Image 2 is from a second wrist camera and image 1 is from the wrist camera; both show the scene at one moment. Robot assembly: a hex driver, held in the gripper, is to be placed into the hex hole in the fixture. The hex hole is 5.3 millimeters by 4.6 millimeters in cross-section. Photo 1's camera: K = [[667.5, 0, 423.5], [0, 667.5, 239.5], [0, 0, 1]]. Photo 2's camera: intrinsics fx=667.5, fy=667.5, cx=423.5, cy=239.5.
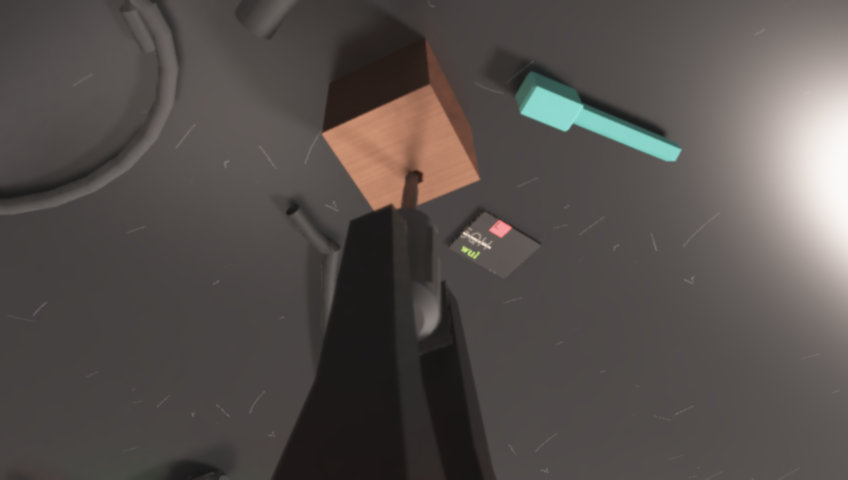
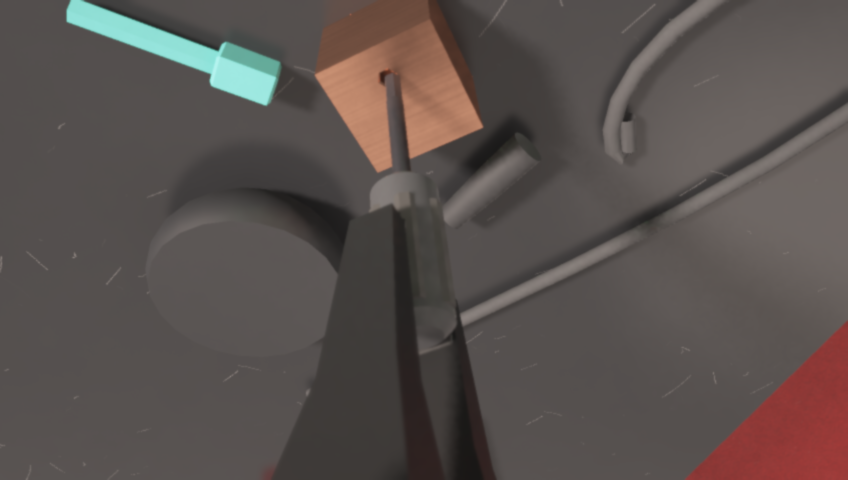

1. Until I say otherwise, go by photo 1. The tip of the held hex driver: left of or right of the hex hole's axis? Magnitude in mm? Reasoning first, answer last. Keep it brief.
Tip at [411, 179], hex hole at [415, 177]
Gap along the axis ≈ 0.7 mm
Pushed straight in, it lands at [411, 177]
Its miss has a component of 4.2 px left
Scale that way ≈ 3.02 px/mm
Offset = 4.2 / 3.02 = 1.4 mm
Answer: 1.4 mm left

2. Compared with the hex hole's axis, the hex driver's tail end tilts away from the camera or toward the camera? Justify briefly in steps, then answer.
Tip at [411, 179]
30 mm back along its center line: [408, 216]
If it were straight, that would be at [414, 237]
The difference has a component of 19.8 px toward the camera
At about 2.63 px/mm, that's 19.8 / 2.63 = 7.5 mm
Its tail end leans asin(7.5 / 30) = 14° that way, so its tip points away from the camera
Answer: Toward
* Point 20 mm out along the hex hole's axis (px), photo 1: [417, 214]
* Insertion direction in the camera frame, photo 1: [-0.04, -0.65, 0.76]
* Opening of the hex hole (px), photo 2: [387, 78]
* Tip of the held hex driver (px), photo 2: [392, 78]
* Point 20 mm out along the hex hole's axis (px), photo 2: [387, 112]
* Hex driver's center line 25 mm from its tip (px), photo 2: [398, 140]
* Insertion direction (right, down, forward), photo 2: [-0.04, -0.65, 0.76]
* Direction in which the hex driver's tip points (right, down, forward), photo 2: [-0.10, -0.82, 0.57]
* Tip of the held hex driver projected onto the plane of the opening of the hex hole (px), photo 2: [392, 77]
